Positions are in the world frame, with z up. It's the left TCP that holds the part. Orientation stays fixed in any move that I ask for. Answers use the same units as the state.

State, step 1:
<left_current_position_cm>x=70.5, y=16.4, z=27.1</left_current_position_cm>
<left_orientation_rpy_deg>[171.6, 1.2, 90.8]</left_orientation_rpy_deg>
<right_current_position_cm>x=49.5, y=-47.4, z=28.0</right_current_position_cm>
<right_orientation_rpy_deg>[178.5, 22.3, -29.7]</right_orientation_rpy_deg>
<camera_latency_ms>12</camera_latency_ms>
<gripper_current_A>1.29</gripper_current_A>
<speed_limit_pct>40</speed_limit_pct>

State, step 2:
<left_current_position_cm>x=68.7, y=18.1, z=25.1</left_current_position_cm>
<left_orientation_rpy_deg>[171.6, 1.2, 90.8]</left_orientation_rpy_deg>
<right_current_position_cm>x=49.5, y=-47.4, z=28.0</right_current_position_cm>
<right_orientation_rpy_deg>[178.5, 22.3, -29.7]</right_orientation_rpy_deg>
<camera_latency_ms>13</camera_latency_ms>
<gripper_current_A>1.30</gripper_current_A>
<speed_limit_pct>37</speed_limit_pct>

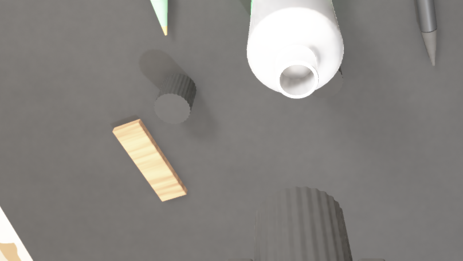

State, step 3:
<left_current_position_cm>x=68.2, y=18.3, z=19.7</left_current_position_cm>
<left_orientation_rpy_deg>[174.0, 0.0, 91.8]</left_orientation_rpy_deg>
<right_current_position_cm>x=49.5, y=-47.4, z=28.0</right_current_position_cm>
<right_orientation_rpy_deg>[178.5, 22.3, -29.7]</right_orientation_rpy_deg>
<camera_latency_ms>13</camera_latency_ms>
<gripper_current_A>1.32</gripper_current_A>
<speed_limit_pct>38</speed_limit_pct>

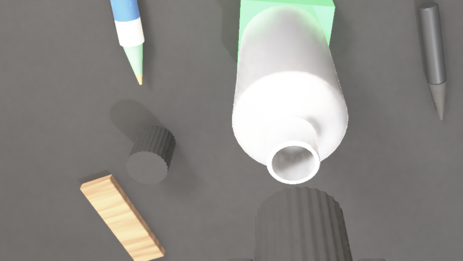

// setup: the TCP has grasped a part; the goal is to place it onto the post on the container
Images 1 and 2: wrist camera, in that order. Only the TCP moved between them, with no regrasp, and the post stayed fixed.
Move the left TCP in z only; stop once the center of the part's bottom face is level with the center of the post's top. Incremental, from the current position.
x=0.0, y=0.0, z=-3.4
